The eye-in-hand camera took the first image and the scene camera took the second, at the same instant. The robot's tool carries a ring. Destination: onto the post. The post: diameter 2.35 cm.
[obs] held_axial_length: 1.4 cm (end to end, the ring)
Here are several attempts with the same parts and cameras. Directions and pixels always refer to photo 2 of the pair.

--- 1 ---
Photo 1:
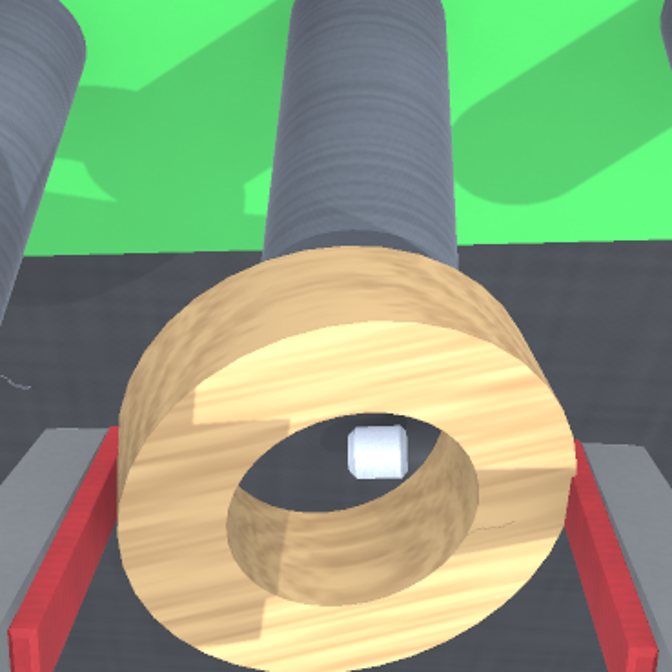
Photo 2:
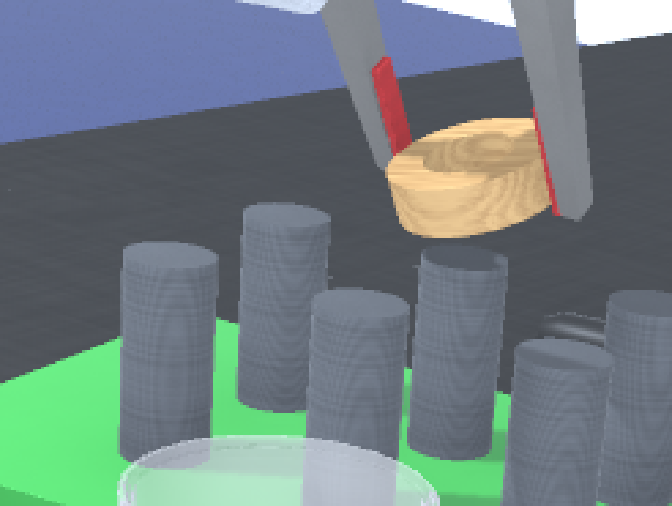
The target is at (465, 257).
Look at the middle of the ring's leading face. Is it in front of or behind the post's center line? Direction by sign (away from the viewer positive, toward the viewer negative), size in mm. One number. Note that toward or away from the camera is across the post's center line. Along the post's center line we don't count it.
0.8

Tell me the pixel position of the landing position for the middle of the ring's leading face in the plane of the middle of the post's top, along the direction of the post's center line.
(477, 258)

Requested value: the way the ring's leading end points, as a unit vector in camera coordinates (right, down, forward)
[0.19, 0.81, 0.55]

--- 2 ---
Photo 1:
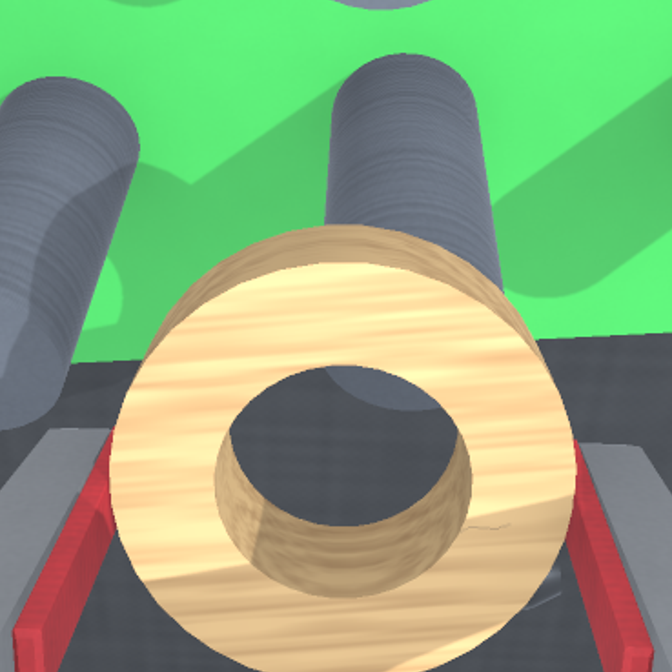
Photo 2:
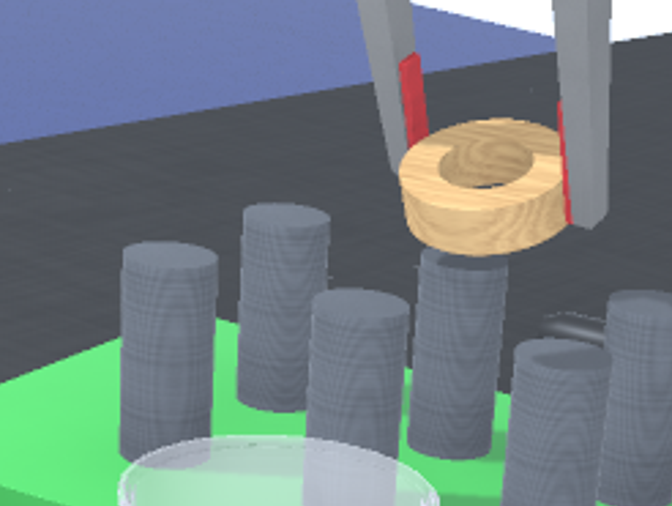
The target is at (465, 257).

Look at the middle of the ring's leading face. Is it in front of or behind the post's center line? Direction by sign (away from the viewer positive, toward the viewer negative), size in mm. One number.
-5.6

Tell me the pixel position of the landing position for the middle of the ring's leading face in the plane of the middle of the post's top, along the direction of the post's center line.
(487, 265)

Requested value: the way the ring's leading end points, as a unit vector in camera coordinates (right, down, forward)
[0.06, 0.74, 0.67]

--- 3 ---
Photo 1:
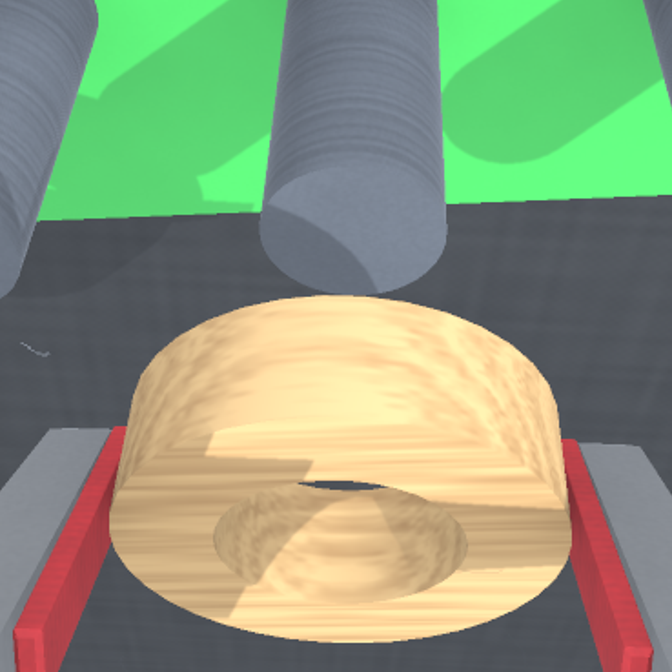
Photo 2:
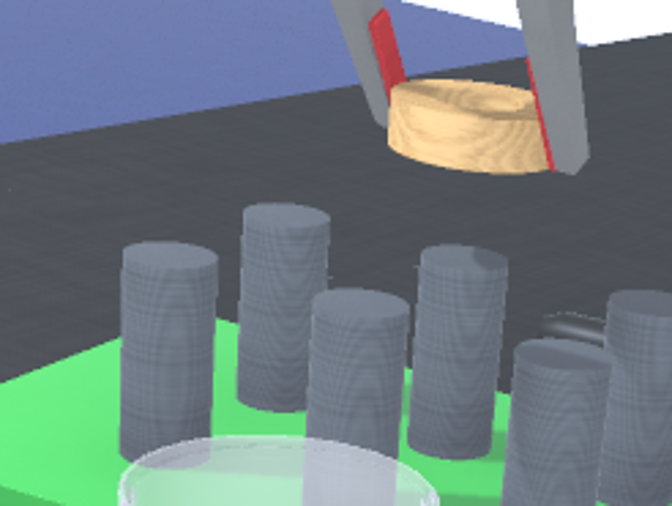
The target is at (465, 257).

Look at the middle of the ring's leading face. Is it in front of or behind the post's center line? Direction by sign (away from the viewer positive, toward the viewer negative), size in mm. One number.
0.0

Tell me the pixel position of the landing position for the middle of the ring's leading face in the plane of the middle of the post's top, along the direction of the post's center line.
(465, 257)

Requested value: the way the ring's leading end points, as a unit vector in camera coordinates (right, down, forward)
[-0.13, 0.90, 0.41]

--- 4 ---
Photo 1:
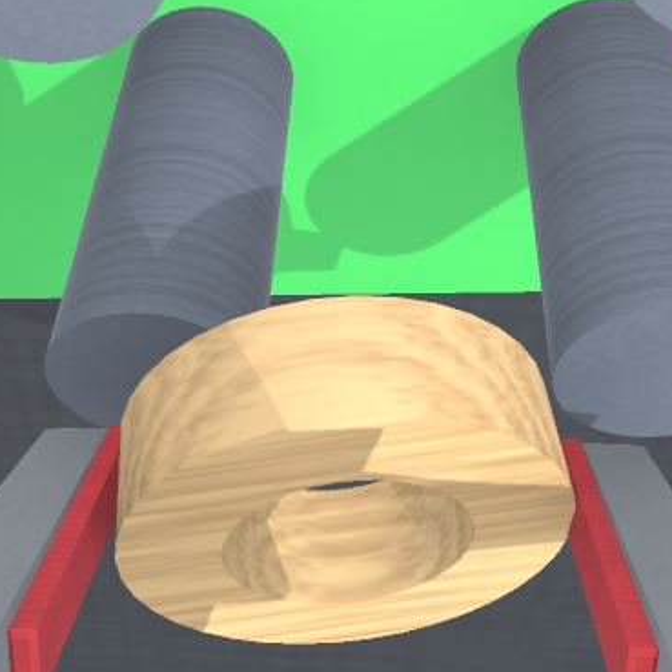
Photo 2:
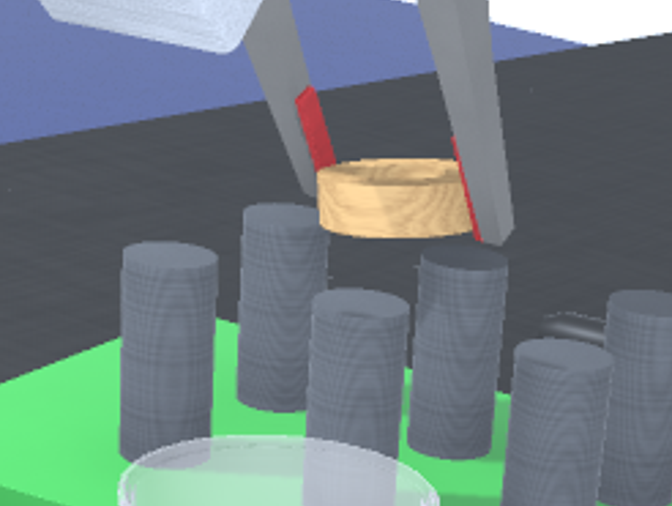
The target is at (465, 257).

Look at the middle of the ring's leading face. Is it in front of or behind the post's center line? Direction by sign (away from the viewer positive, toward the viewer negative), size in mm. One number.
11.2

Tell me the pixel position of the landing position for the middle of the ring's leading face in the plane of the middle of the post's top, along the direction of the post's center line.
(403, 240)

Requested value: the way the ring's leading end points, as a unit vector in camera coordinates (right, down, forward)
[-0.01, 0.94, 0.35]

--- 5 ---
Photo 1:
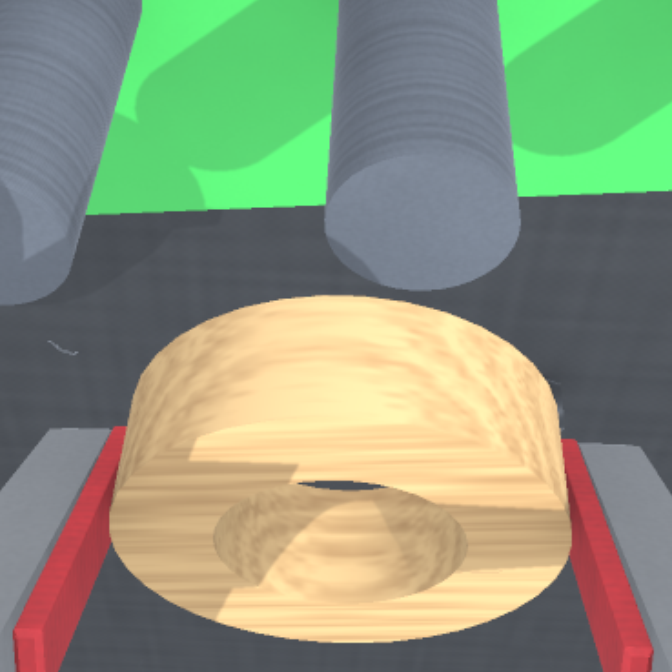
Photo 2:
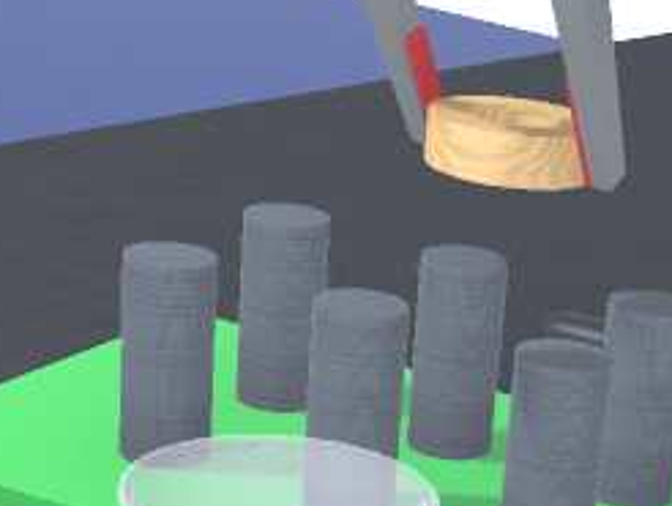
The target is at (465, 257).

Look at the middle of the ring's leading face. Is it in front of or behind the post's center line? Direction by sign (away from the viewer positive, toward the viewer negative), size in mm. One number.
0.0

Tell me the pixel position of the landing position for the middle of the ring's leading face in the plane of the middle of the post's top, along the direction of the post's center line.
(501, 261)

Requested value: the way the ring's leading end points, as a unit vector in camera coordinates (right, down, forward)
[-0.13, 0.90, 0.41]

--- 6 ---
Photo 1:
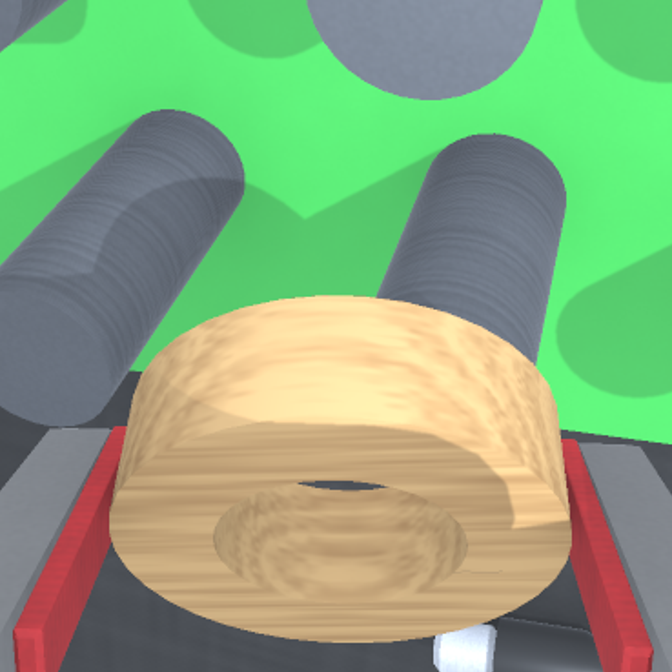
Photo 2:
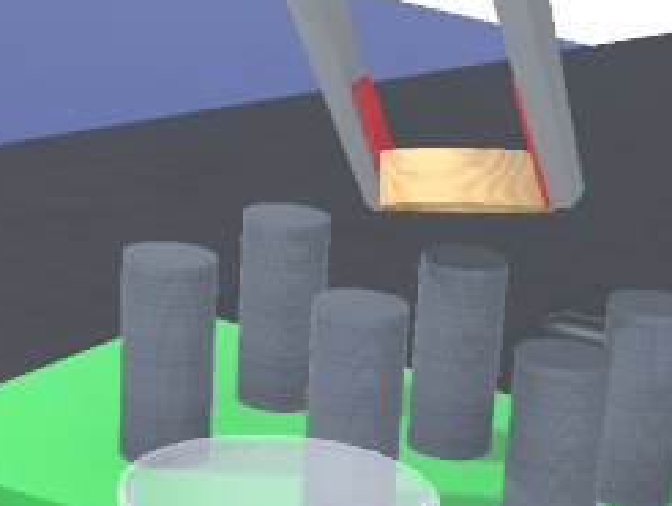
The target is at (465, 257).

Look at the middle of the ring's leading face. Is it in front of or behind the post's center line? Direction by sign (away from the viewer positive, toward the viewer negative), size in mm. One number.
-13.3

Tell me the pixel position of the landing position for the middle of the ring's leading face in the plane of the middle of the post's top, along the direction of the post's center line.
(462, 271)

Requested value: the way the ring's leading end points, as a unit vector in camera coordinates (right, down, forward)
[-0.01, 0.99, 0.12]
